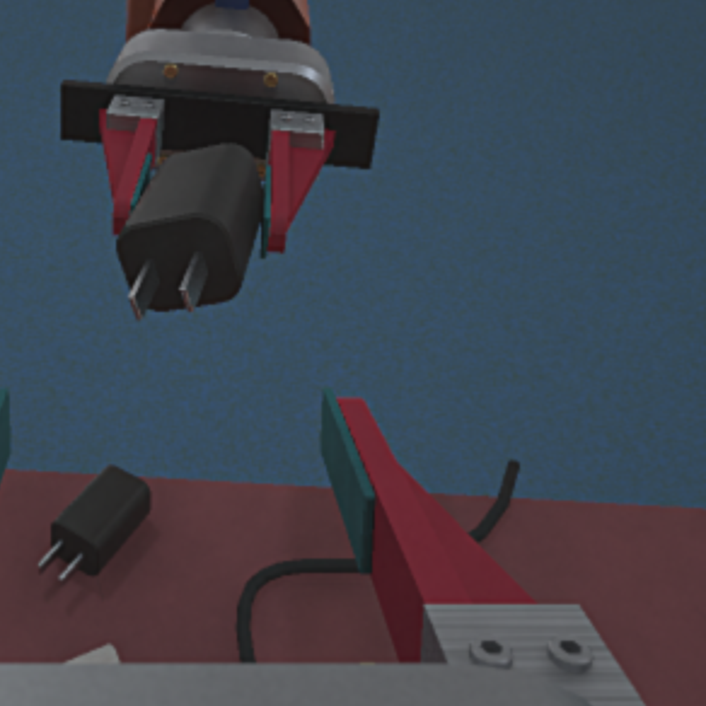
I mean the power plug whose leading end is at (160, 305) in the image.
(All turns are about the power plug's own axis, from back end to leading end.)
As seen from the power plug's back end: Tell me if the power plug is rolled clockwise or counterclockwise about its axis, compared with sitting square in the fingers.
Clockwise

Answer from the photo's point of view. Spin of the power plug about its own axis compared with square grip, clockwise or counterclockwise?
Counterclockwise
